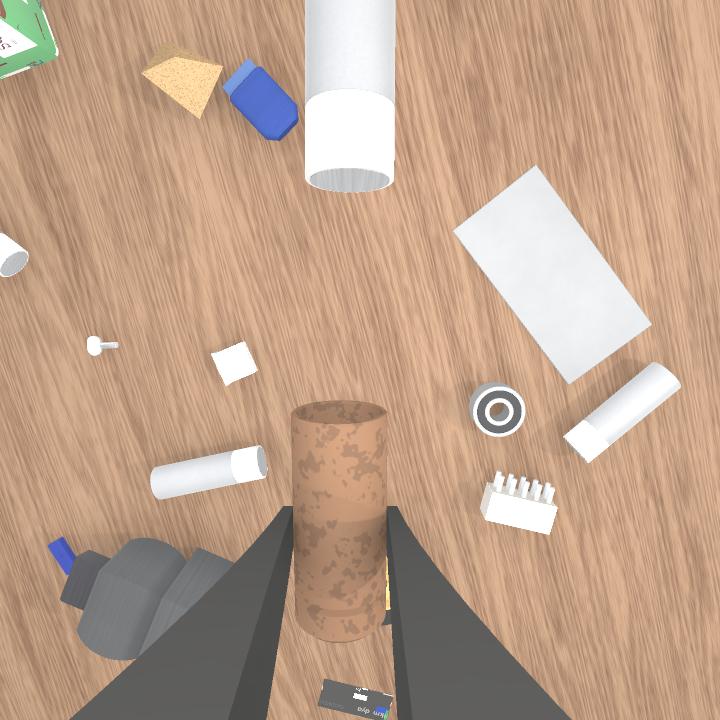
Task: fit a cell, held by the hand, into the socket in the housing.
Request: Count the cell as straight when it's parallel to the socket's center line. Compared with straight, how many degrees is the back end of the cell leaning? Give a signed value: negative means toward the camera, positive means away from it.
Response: +6°

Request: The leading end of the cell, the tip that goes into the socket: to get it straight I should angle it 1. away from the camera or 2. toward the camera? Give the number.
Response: 1

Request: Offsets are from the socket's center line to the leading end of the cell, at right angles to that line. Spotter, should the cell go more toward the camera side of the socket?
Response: Yes

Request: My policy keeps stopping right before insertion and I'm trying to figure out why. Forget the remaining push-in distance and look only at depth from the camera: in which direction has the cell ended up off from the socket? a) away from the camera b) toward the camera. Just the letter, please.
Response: a

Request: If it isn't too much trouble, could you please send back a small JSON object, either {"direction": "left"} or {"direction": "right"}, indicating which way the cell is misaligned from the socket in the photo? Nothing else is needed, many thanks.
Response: {"direction": "right"}
